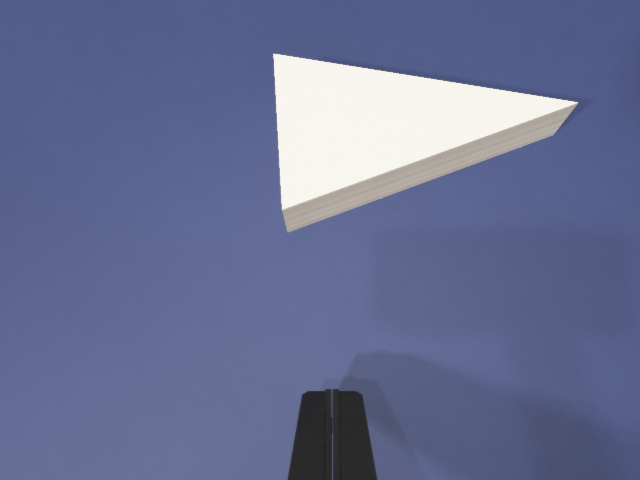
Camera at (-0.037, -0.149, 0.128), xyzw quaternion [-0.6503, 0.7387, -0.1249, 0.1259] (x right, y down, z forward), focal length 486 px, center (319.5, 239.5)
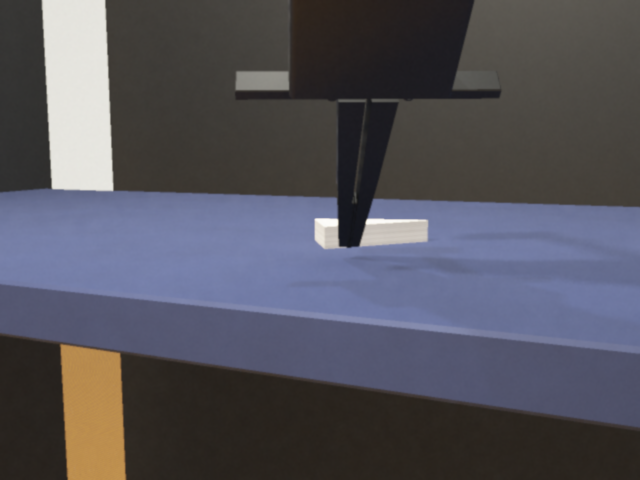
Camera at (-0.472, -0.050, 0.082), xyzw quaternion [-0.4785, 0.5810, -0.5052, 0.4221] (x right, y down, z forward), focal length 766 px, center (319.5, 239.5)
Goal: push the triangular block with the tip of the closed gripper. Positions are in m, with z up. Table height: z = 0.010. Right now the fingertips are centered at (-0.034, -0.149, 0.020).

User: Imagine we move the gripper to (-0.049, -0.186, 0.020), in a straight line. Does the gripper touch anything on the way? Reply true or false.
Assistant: false

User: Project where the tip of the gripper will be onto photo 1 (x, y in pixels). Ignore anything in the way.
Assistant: (520, 455)

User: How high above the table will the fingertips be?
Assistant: 0.010 m

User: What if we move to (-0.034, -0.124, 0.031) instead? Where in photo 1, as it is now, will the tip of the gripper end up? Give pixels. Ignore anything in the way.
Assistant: (198, 418)
